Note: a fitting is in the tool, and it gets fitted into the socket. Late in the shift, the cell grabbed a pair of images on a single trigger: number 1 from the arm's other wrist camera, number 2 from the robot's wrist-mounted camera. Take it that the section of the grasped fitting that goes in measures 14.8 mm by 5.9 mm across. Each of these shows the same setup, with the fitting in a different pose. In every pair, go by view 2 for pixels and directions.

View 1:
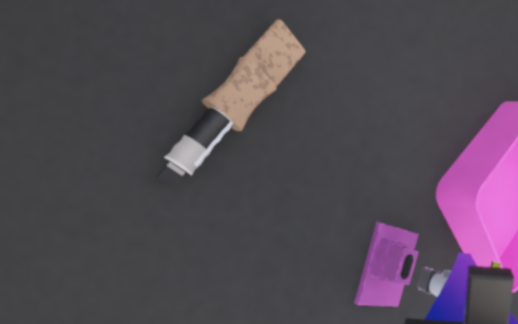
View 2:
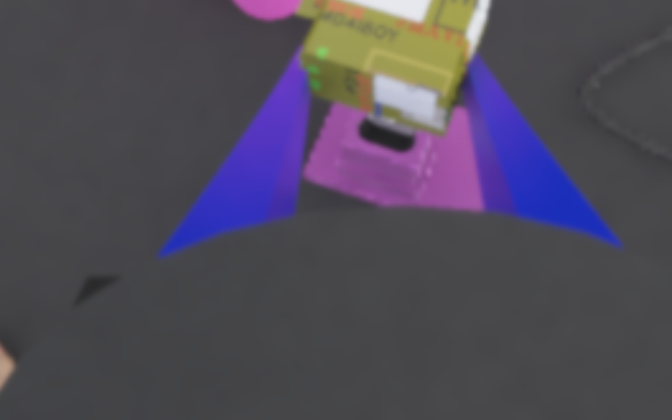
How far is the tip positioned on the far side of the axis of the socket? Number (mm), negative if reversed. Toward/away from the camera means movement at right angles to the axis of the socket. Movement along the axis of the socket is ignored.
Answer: -3

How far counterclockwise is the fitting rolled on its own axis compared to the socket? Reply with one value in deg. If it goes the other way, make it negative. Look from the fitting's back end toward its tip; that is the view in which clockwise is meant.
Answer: 0

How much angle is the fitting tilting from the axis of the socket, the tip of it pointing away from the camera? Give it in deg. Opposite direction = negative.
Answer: 0

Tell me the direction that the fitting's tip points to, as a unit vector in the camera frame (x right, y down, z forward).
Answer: [0.01, 0.50, 0.86]

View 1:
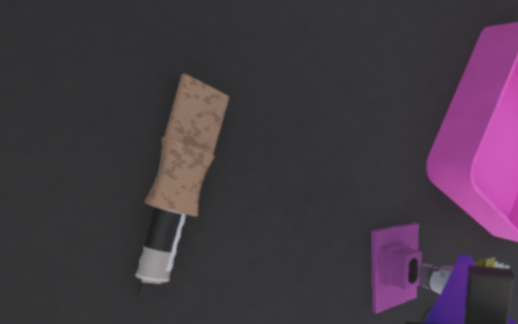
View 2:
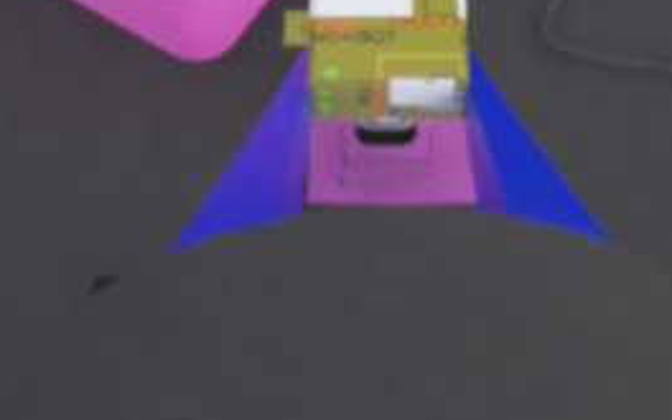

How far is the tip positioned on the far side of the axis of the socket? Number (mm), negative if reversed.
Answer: 0

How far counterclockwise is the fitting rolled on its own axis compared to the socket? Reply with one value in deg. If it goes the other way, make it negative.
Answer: 0

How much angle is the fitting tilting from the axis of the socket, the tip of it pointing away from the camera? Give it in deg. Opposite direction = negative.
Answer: 0

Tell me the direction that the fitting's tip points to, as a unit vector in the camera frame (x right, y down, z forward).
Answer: [0.00, 0.50, 0.86]
